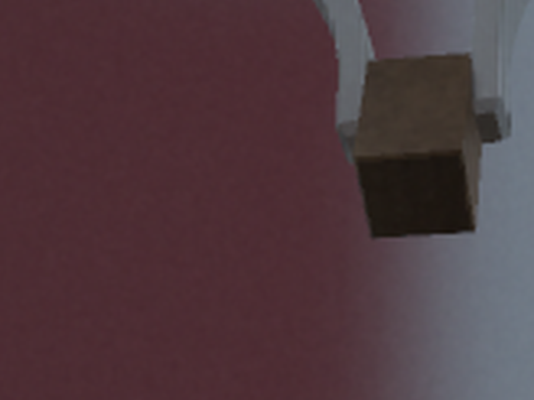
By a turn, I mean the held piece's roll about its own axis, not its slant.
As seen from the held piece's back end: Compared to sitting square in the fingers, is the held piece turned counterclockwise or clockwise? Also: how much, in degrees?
counterclockwise, 4°

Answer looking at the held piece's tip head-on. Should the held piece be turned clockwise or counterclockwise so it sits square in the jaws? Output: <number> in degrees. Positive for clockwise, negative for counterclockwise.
-4

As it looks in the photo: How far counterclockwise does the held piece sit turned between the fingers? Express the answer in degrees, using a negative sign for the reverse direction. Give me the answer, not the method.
-4

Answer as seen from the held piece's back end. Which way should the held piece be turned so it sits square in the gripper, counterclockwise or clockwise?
clockwise
